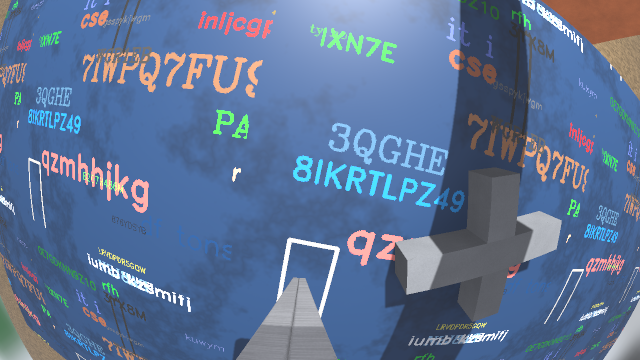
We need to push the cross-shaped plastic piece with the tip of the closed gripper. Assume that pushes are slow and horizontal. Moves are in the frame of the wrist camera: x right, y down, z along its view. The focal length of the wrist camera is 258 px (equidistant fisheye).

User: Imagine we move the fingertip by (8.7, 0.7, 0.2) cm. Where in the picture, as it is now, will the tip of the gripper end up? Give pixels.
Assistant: (456, 287)

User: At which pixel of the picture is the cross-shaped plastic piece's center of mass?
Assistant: (488, 248)

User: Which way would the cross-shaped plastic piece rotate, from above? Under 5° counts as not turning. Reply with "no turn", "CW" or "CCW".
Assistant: CCW

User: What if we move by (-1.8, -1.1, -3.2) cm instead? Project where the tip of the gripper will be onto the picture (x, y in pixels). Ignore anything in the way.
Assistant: (244, 292)

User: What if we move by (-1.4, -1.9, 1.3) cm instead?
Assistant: (274, 243)

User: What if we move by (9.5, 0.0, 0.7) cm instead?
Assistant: (466, 271)

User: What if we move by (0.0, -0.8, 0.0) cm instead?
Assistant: (300, 272)

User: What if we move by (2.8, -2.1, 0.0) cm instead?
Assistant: (358, 247)

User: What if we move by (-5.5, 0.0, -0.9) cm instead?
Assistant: (191, 285)
